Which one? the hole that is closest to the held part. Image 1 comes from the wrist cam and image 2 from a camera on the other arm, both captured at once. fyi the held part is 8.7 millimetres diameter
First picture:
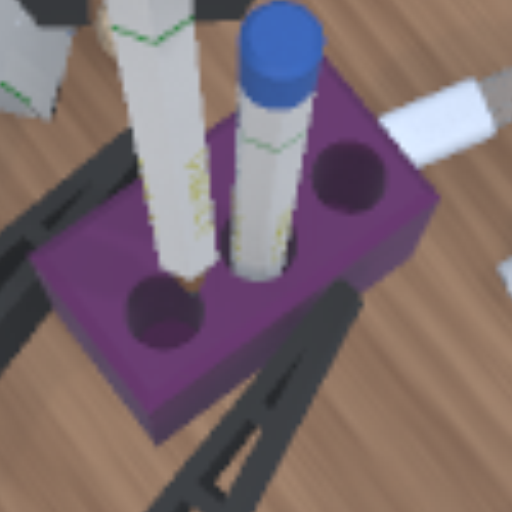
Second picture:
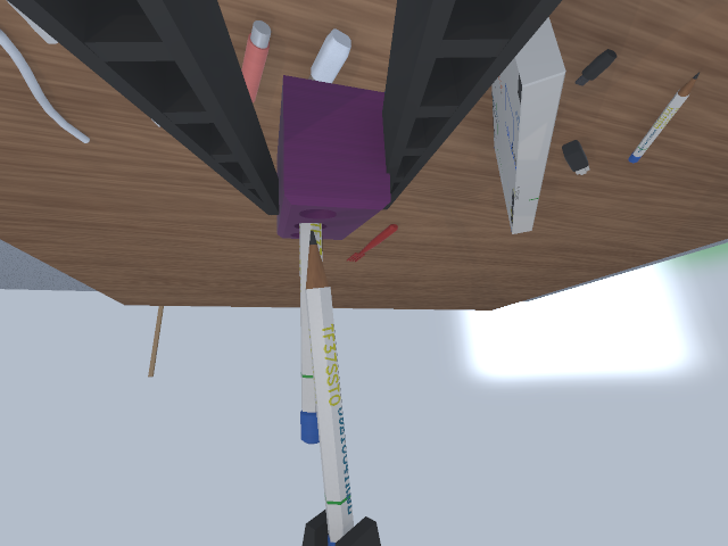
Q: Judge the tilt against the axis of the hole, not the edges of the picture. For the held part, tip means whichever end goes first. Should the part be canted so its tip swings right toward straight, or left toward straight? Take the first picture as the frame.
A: Left
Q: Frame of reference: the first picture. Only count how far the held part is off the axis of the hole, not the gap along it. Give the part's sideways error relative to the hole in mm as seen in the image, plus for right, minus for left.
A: +4 mm
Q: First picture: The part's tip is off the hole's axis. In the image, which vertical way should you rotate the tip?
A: Up
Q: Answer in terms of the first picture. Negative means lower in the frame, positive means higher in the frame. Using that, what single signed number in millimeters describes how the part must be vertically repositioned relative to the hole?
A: -2 mm
